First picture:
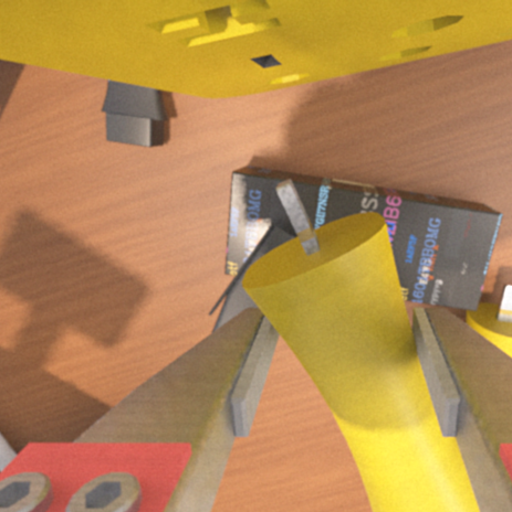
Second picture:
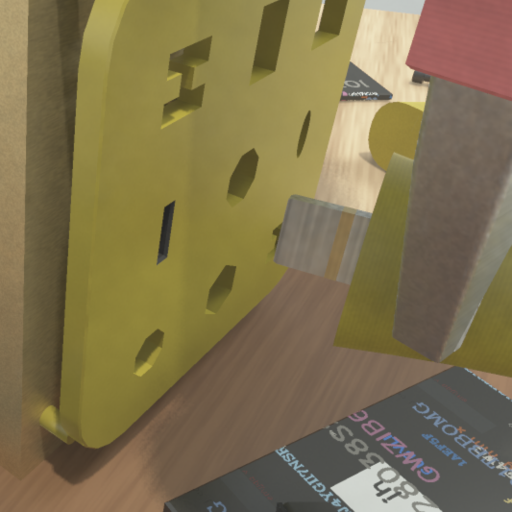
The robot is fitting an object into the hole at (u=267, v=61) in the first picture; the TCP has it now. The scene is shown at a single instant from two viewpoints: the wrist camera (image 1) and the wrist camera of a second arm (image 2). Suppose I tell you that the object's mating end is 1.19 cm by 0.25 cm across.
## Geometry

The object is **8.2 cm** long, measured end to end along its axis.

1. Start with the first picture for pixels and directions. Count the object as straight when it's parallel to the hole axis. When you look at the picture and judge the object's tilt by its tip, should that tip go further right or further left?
The tip should go further right.
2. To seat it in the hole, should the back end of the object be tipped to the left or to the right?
left
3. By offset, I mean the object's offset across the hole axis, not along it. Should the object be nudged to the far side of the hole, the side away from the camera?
Yes
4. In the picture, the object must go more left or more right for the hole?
More right
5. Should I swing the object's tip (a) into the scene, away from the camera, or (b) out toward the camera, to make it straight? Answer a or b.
b
